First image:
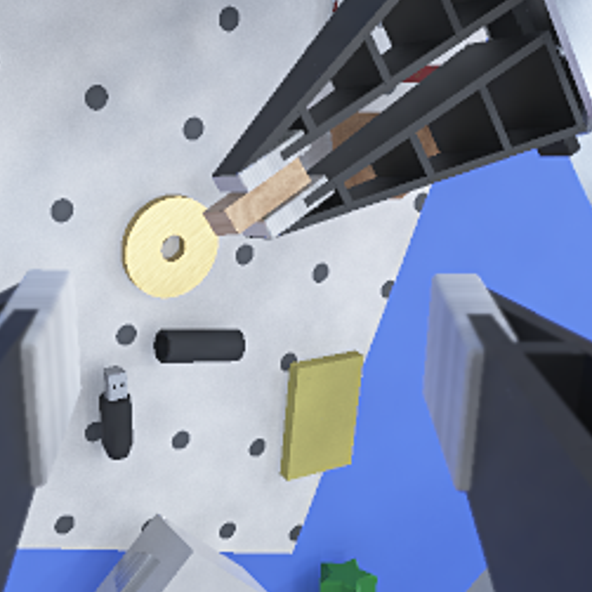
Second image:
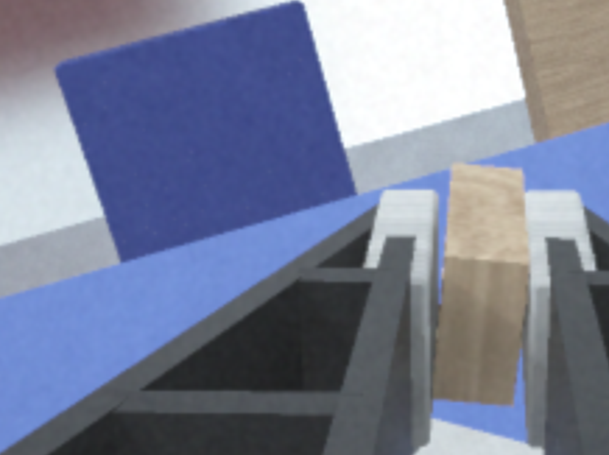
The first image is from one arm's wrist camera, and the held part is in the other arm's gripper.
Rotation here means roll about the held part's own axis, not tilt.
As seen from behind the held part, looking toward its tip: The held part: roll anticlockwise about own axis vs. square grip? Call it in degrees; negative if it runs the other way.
-5
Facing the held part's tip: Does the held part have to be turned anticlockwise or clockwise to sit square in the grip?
Clockwise
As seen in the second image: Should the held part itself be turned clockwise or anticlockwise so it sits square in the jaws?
Anticlockwise
